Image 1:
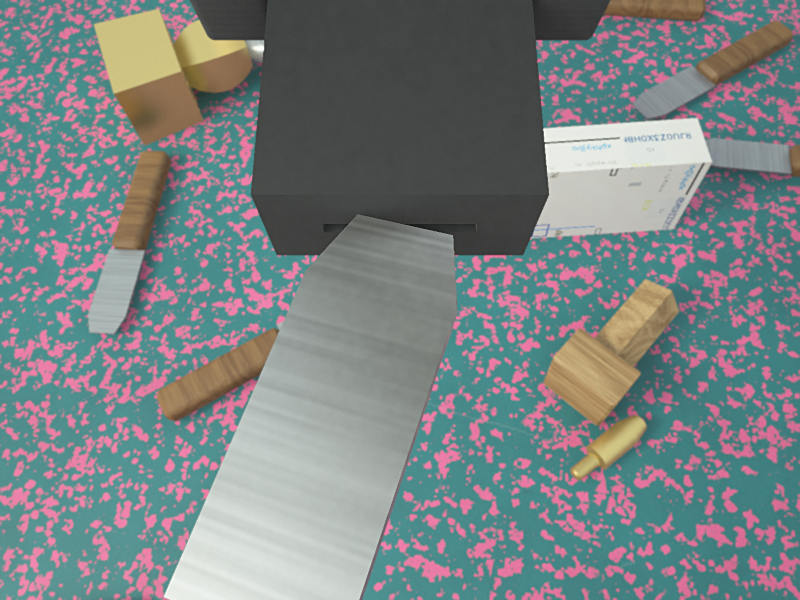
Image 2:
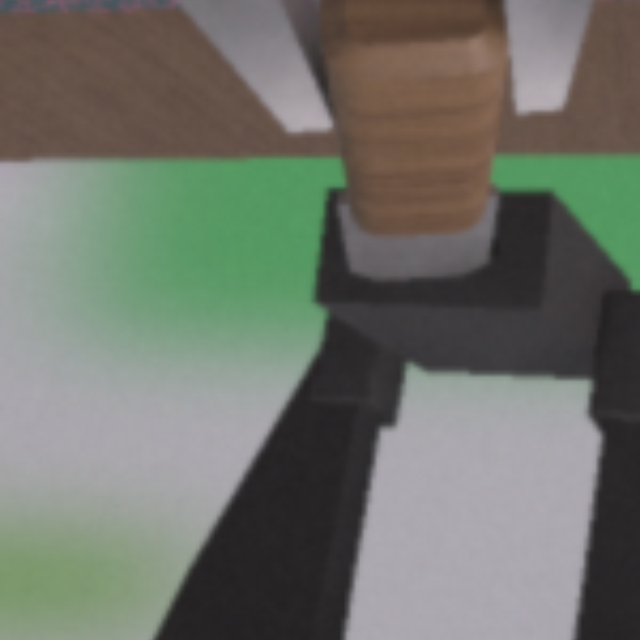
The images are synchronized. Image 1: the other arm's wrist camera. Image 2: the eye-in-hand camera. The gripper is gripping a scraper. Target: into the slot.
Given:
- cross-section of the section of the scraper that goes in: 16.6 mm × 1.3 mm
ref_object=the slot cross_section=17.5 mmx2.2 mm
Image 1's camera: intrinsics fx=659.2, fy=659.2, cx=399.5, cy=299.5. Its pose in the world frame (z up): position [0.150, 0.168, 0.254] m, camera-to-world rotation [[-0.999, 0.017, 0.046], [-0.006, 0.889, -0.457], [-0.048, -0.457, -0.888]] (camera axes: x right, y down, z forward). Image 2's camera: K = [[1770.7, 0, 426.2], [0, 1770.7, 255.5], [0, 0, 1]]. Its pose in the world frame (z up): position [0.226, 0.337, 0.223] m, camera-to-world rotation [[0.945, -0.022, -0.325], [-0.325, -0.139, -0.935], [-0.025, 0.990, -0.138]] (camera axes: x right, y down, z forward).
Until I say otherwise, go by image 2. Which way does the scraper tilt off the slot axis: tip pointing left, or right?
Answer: Left
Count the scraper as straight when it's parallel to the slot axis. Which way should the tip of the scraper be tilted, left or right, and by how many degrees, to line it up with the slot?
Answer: Right, 18.7 degrees
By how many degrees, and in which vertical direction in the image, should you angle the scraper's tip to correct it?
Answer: 3.6° down
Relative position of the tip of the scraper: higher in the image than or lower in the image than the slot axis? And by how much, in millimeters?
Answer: Lower, 4.1 mm
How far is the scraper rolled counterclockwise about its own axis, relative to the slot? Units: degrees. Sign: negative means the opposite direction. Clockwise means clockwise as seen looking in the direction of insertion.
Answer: 9.7
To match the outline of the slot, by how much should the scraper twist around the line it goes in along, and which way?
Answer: Clockwise, 9.7°.
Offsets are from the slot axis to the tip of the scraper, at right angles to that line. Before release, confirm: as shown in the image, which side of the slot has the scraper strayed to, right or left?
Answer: Left
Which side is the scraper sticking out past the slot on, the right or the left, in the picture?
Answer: left
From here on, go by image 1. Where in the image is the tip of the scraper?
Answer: (404, 226)
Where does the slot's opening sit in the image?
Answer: (399, 228)
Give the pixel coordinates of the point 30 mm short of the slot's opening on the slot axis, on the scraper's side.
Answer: (399, 503)
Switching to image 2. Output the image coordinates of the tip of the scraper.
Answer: (418, 275)
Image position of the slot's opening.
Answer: (431, 247)
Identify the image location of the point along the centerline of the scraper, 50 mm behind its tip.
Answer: (417, 171)
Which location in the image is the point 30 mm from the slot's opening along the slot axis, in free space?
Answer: (345, 175)
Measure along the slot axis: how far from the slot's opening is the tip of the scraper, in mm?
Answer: 1.8 mm
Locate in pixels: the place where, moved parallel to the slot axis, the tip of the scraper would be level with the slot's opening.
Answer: (423, 279)
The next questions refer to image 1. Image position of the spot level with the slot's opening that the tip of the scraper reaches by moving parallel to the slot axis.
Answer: (404, 210)
